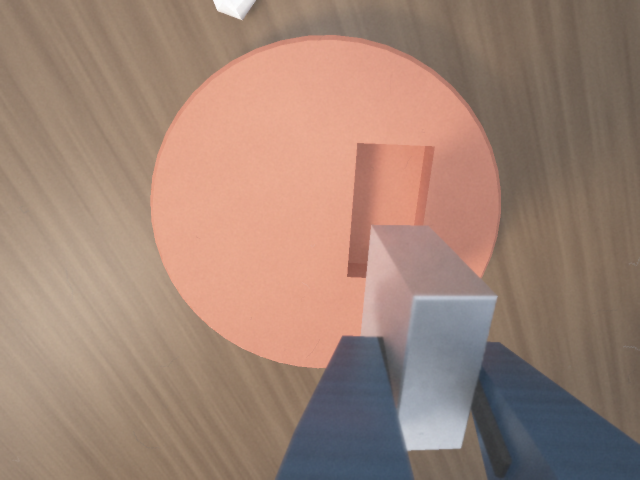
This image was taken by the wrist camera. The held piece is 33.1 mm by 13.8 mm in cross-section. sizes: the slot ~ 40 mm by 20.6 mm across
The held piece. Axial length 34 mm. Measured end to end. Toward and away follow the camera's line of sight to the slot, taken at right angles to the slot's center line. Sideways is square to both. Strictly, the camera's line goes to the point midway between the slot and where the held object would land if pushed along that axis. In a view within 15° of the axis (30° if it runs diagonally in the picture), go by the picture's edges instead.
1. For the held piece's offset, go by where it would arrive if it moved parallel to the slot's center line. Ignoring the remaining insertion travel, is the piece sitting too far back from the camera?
Yes.
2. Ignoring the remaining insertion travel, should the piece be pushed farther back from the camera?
No.
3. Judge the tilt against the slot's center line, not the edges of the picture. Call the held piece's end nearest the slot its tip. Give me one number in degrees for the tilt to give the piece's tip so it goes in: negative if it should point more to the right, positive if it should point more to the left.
-5°
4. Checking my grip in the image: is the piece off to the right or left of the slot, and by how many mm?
Left, 5.7 mm
